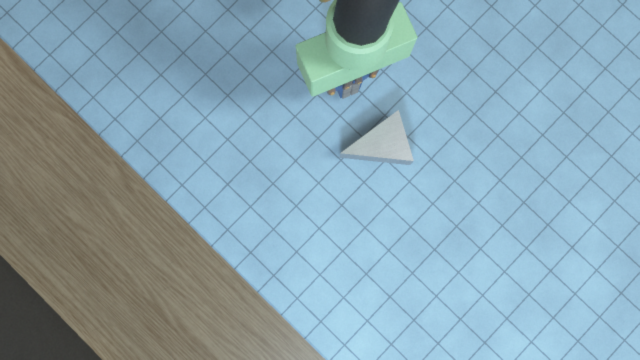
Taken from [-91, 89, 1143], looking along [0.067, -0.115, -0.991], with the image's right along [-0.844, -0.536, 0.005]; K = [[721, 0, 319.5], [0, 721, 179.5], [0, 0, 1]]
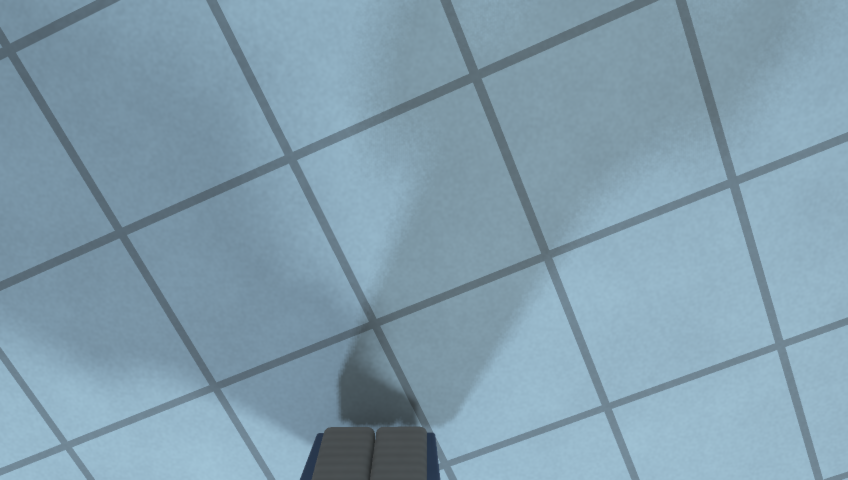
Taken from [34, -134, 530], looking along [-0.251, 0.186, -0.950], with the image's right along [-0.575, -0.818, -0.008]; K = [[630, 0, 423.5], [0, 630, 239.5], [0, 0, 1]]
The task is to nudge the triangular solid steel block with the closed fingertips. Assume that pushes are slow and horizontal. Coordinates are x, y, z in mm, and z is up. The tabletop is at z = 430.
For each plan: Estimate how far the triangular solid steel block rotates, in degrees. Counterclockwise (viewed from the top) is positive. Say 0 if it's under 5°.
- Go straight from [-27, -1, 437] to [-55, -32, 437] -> 0
